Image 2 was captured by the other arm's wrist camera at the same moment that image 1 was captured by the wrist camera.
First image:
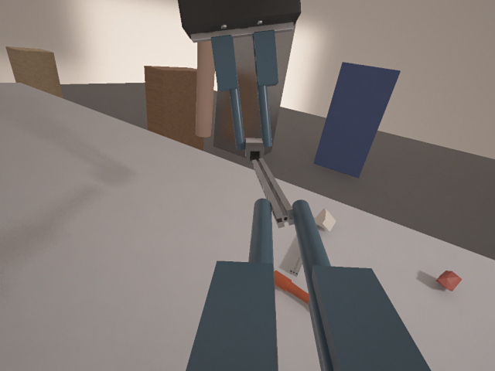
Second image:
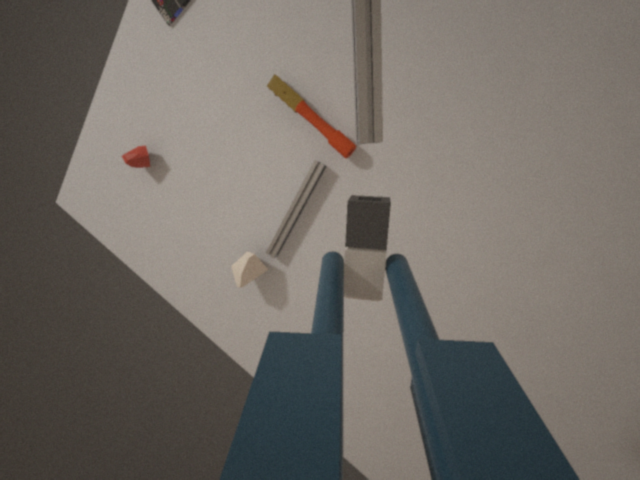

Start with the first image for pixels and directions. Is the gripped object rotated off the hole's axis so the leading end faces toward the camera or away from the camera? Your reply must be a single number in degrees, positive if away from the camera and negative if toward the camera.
-2

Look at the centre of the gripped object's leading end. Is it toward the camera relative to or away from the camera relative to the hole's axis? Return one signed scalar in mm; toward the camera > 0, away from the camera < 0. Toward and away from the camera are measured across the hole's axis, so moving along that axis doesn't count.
-1

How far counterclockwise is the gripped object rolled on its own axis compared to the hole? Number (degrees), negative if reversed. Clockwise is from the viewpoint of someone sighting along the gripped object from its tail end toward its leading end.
13

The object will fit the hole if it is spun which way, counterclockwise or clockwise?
clockwise

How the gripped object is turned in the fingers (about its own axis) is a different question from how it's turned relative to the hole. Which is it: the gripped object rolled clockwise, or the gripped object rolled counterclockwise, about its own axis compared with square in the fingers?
counterclockwise

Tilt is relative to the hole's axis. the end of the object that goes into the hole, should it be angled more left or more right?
right

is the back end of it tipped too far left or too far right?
right

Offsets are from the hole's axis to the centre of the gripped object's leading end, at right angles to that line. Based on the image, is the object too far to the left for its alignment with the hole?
No
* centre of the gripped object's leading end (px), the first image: x=258, y=164
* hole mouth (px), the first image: x=255, y=156
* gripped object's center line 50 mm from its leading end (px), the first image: x=268, y=184
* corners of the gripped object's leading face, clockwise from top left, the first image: x=252, y=160, x=262, y=157, x=264, y=167, x=254, y=170
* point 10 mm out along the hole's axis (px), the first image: x=255, y=158
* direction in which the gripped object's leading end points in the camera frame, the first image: [-0.12, -0.39, 0.91]
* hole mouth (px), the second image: x=369, y=198
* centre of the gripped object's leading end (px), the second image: x=369, y=143
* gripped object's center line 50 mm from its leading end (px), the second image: x=365, y=12
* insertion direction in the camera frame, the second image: [-0.03, 0.96, 0.28]
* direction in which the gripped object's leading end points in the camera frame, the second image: [0.06, 0.96, 0.26]
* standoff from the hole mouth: 24 mm
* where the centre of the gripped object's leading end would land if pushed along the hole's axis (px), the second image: x=365, y=198
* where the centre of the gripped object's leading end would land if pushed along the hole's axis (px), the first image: x=257, y=157

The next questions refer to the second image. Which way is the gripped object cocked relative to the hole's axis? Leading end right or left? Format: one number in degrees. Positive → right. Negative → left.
6

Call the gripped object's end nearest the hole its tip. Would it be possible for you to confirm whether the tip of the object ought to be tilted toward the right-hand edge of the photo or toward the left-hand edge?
It ought to be tilted toward the left-hand edge.
